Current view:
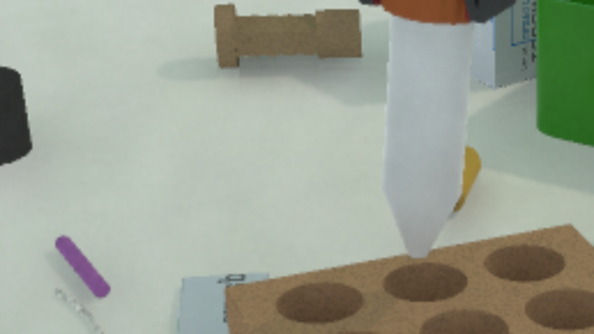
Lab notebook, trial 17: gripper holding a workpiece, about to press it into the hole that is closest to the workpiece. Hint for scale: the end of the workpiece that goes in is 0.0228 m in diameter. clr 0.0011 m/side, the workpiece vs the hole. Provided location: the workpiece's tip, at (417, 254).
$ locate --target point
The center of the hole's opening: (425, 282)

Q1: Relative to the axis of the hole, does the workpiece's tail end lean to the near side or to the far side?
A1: far side
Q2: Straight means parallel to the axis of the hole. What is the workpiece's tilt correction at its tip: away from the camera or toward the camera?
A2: The tip needs 2° away from the camera.
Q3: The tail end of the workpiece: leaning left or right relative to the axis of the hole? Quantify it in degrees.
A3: 5° right
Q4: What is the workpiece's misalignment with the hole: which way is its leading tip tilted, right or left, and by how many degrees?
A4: Left, 5 degrees
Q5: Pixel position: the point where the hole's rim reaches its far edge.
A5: (424, 262)
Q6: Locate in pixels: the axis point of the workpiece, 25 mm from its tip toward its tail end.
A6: (422, 175)
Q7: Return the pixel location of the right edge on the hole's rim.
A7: (467, 280)
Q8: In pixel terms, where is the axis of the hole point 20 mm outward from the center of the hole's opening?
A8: (423, 221)
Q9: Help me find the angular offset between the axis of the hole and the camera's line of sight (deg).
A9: 62
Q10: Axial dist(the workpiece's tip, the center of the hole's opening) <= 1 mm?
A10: no
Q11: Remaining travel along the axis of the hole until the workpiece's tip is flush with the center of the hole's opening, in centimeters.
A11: 0.91 cm
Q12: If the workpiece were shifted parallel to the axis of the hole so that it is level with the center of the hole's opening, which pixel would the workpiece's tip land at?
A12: (418, 281)
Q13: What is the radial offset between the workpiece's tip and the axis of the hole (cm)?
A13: 0.21
